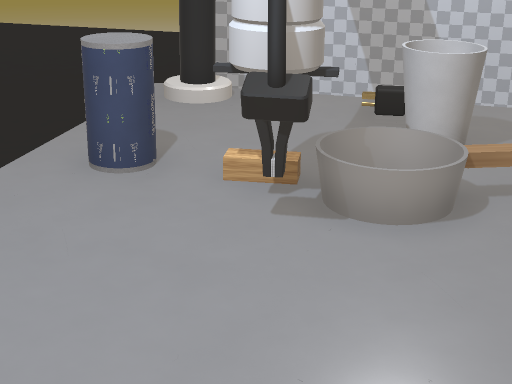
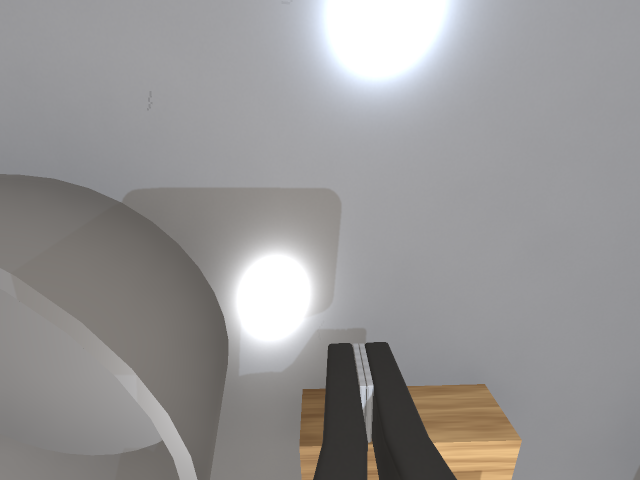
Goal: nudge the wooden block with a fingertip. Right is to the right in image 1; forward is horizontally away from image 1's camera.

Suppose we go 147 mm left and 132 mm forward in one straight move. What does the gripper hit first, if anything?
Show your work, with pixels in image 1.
Path of the gripper's tip: (274, 173) to (129, 131)
Height above the table: 18 mm to 18 mm
After 30 mm, a finger hits the wooden block at (250, 158).
Answer: The wooden block
